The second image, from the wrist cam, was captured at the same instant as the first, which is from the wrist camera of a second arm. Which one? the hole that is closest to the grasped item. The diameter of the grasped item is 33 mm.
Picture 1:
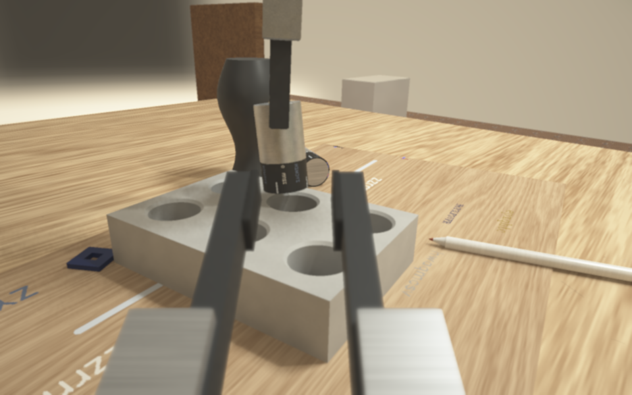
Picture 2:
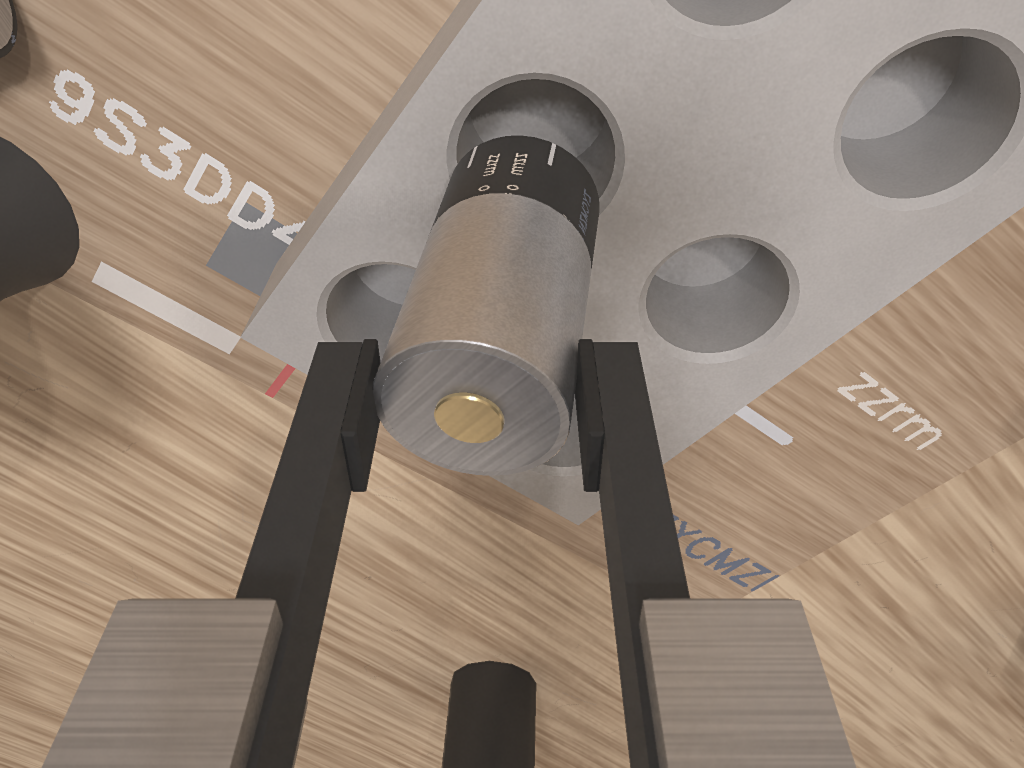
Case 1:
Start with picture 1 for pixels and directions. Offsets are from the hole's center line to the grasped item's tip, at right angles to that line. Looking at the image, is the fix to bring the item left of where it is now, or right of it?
The fix is to bring it right.
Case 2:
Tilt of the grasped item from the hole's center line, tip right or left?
right
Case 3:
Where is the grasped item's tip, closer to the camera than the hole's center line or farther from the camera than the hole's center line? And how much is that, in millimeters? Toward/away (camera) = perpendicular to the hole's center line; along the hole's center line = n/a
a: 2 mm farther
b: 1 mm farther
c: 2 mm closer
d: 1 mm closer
a
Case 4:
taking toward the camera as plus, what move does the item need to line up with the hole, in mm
+2 mm
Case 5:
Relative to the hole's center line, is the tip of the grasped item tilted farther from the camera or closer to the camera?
closer
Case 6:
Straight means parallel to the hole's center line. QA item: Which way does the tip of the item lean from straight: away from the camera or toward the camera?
The tip leans 6° toward the camera.
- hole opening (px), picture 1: (293, 201)
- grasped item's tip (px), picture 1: (286, 187)
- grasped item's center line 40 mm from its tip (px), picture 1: (280, 133)
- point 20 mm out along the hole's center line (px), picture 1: (293, 175)
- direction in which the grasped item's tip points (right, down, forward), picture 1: [0.08, 0.96, 0.26]
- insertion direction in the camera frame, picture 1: [-0.02, 0.93, 0.36]
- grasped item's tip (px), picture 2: (523, 204)
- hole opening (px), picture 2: (535, 162)
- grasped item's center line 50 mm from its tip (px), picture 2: (481, 368)
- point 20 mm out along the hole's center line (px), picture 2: (533, 207)
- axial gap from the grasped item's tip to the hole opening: 10 mm
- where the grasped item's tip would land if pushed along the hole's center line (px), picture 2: (524, 183)
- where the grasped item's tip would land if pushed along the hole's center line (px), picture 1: (286, 200)
